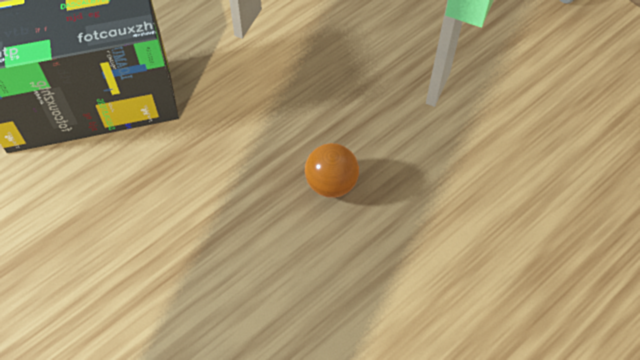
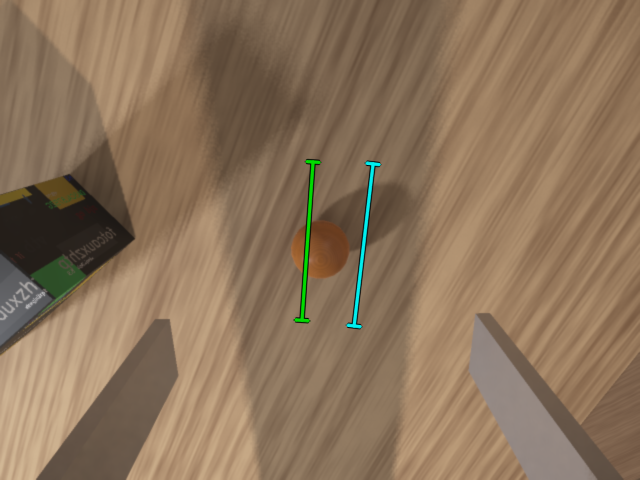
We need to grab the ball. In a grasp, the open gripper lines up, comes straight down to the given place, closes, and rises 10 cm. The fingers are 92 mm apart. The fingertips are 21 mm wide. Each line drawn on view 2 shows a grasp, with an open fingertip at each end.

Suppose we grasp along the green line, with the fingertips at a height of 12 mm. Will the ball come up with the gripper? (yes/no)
yes
